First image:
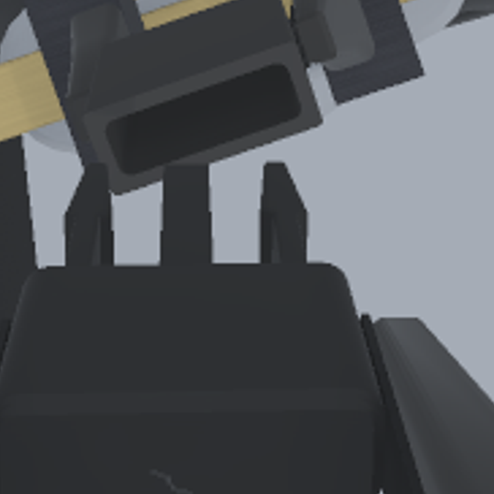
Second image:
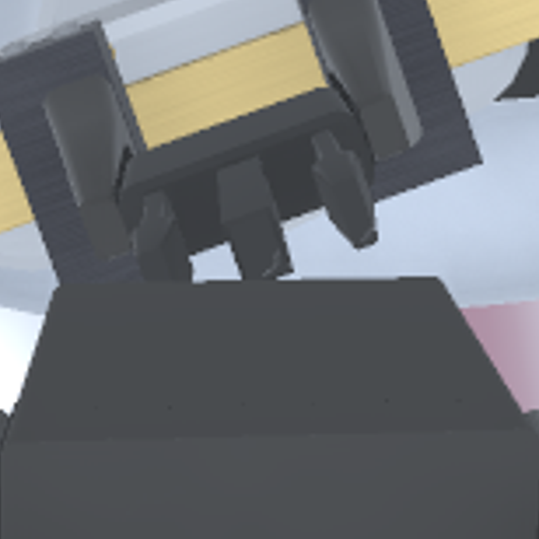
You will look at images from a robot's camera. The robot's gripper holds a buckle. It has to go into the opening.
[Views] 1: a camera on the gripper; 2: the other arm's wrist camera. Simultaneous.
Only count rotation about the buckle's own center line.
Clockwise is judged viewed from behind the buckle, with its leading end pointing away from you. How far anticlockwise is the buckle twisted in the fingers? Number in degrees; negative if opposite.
0

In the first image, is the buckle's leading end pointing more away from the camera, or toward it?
away
